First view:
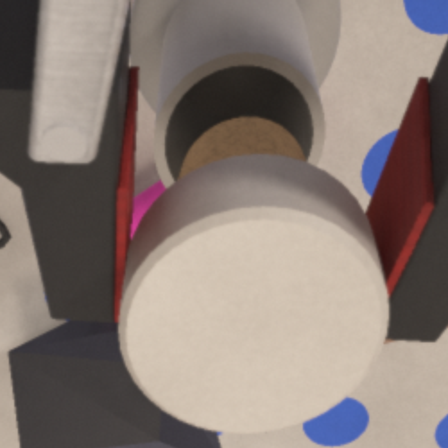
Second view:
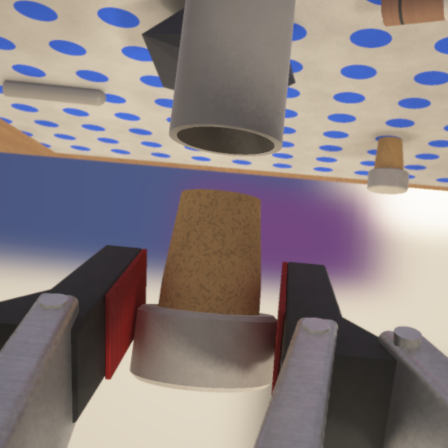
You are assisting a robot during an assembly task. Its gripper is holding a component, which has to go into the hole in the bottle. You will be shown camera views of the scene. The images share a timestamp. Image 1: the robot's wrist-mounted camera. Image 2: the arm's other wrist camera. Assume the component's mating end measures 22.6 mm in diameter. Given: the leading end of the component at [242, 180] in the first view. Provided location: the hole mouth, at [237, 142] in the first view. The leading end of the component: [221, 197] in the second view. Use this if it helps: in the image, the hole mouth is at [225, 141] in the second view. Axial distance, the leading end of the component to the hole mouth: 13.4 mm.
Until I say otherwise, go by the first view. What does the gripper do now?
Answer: It's lined up and straight, so push it straight in.
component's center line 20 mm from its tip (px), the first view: [245, 247]
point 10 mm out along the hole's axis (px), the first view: [239, 170]
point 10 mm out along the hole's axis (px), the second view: [221, 182]
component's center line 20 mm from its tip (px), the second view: [212, 282]
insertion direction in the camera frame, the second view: [0.09, -0.98, 0.16]
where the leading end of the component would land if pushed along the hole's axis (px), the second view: [227, 141]
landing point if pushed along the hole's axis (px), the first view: [240, 142]
